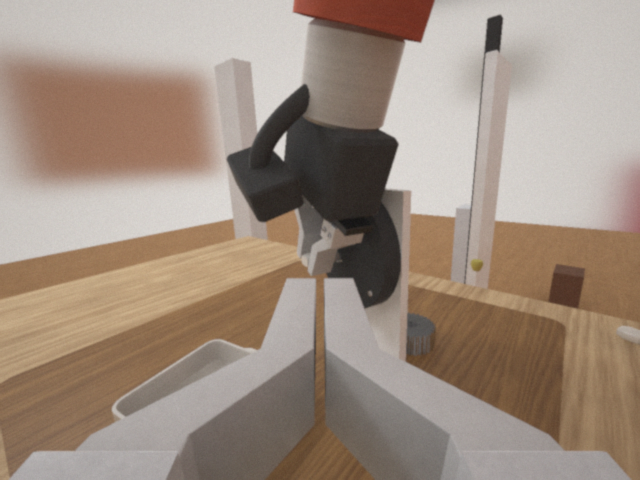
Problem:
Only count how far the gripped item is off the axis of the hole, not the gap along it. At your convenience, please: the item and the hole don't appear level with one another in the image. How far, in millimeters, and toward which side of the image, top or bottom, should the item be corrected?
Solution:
Toward the bottom, 1.6 mm
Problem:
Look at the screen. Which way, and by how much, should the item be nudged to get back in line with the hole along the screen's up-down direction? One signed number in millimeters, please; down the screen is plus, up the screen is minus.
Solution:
+1.6 mm
